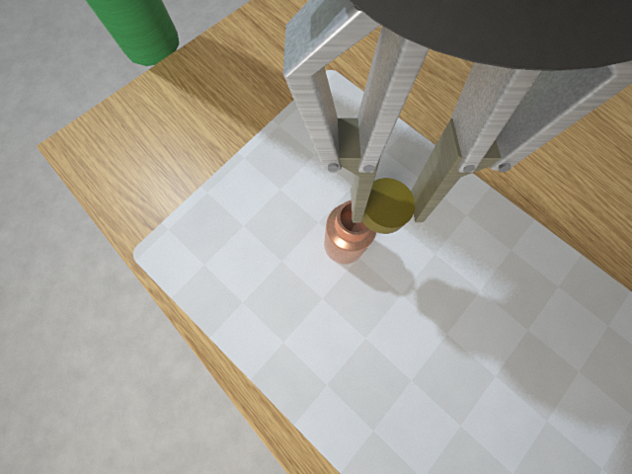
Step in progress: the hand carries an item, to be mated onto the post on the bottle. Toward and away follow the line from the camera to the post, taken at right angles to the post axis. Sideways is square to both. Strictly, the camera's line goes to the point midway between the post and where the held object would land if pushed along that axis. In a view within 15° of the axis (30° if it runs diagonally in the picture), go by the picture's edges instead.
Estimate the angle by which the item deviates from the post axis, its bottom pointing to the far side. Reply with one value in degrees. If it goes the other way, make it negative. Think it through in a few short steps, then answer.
Bottom at (382, 209)
10 mm back along its center line: (387, 203)
If it were straight, that would be at (386, 204)
The difference has a component of 1.2 px to the far side
At about 1.55 px/mm, that's 1.2 / 1.55 = 0.8 mm
Its back end leans asin(0.8 / 10) = 5° that way, so its bottom points to the near side
Final answer: -5
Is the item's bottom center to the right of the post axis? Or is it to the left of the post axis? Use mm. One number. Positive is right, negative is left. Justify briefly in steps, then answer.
Bottom at (382, 209), post at (355, 217)
Gap along the axis ≈ 24.2 mm
Pushed straight on, it lands at (375, 221)
Its miss has a component of 19.6 px right
Scale that way ≈ 1.41 px/mm
Offset = 19.6 / 1.41 = 13.9 mm
Final answer: 13.9
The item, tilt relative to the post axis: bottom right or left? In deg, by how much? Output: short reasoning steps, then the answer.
Bottom at (382, 209)
10 mm back along its center line: (387, 203)
If it were straight, that would be at (386, 204)
The difference has a component of 1.0 px right
At about 1.68 px/mm, that's 1.0 / 1.68 = 0.6 mm
Its back end leans asin(0.6 / 10) = 3° that way, so its bottom points left
Final answer: Left, 3°
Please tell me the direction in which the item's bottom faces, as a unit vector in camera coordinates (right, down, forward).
[-0.09, 0.28, 0.96]
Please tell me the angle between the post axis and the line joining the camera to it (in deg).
19°
